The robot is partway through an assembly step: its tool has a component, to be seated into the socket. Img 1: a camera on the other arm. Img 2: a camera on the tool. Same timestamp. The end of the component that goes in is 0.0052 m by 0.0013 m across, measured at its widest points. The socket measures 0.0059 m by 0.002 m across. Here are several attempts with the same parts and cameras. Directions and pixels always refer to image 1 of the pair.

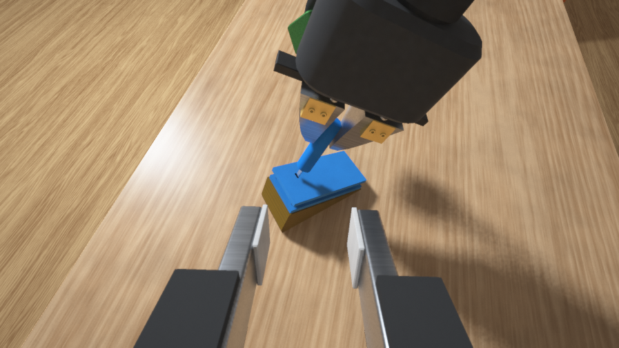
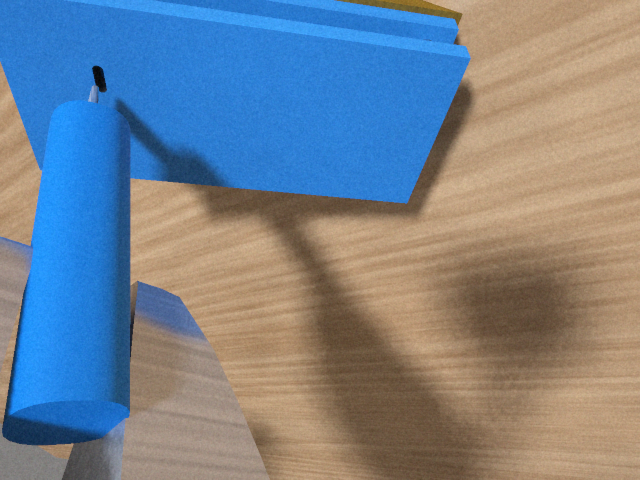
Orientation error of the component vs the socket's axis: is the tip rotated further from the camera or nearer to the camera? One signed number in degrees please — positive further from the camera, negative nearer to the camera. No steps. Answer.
-9
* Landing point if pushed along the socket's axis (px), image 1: (297, 177)
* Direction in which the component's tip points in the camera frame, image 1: [-0.47, 0.66, 0.59]

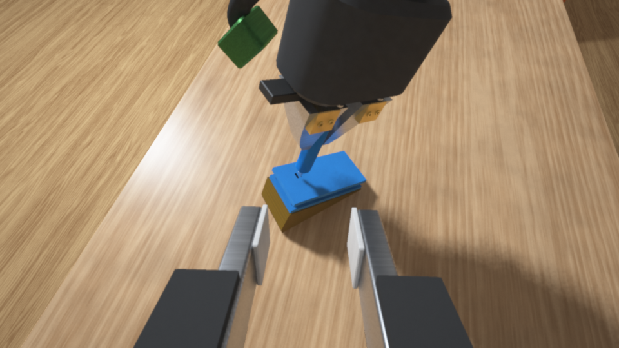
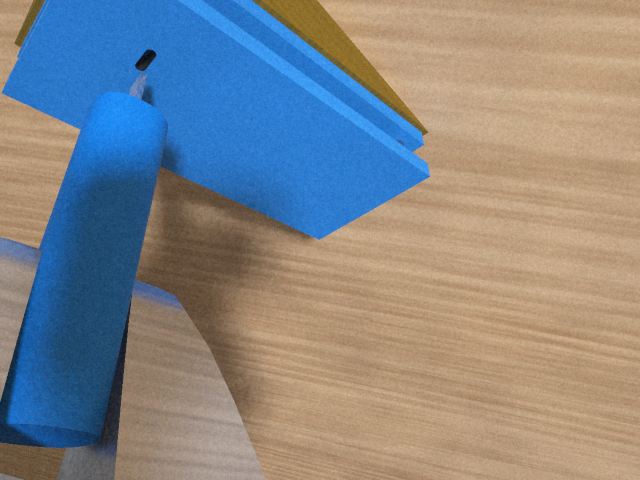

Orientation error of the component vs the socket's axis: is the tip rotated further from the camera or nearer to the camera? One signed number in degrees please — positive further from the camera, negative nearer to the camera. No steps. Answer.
+1
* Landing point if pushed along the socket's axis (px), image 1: (298, 177)
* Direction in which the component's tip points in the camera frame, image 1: [-0.29, 0.61, 0.73]

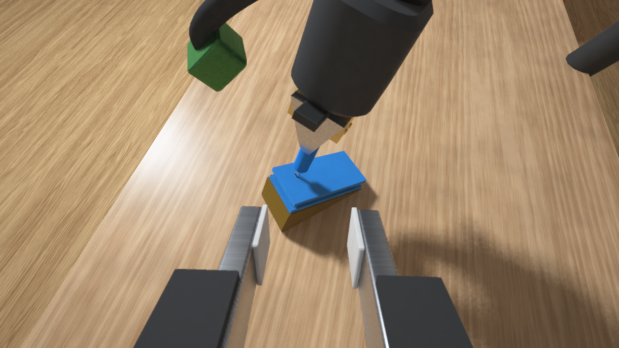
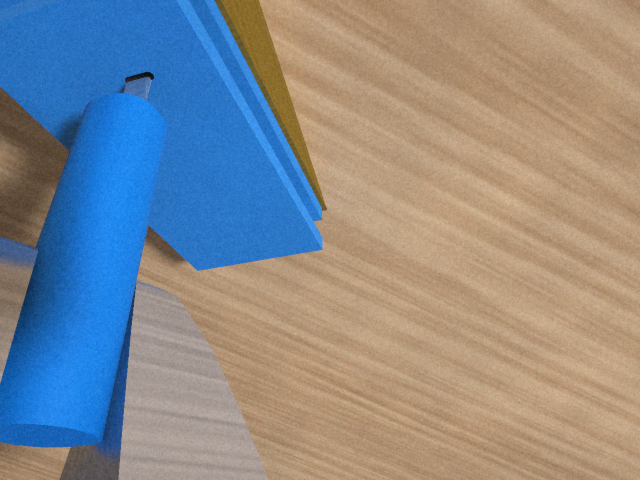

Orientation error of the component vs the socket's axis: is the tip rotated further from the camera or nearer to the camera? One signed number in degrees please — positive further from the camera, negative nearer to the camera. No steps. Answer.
0
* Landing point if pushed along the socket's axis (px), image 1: (296, 175)
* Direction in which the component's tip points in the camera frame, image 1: [-0.33, 0.62, 0.71]

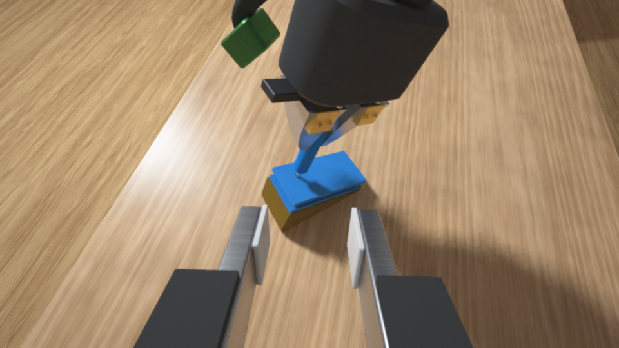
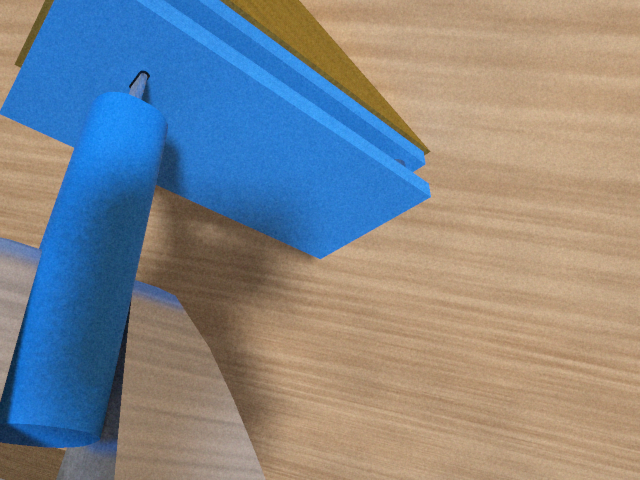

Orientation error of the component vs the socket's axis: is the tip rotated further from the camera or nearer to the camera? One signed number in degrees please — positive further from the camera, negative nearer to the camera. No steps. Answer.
0
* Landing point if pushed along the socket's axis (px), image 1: (296, 175)
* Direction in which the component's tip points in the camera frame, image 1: [-0.33, 0.62, 0.71]

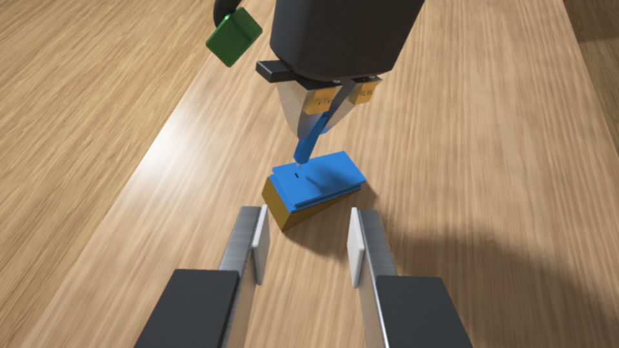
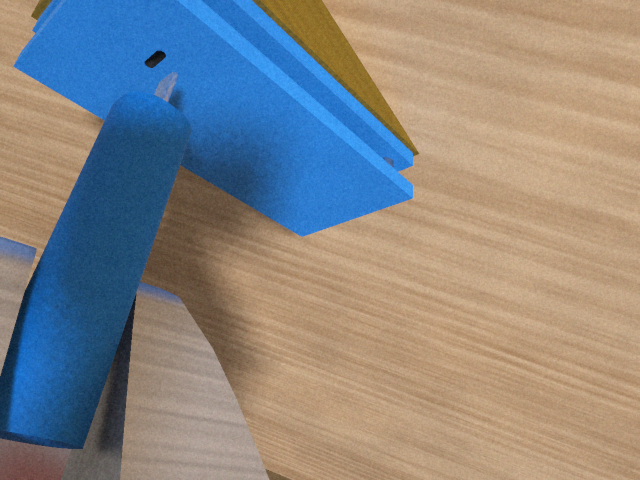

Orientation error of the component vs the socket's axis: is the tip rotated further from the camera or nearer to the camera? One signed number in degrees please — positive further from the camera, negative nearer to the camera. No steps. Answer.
+2
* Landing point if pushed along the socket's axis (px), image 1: (295, 170)
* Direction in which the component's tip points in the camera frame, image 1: [-0.28, 0.61, 0.74]

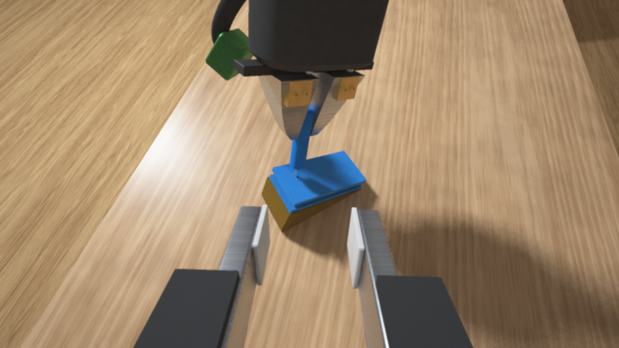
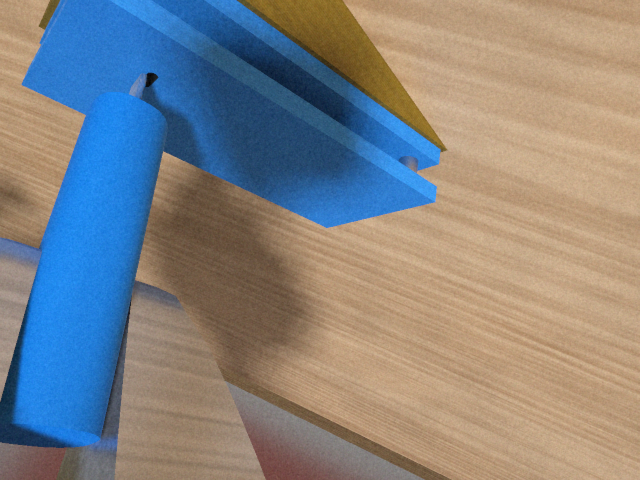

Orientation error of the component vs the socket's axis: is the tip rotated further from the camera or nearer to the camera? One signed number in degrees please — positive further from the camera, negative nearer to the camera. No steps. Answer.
-10
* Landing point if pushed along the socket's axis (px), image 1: (295, 175)
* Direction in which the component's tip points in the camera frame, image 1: [-0.14, 0.80, 0.58]
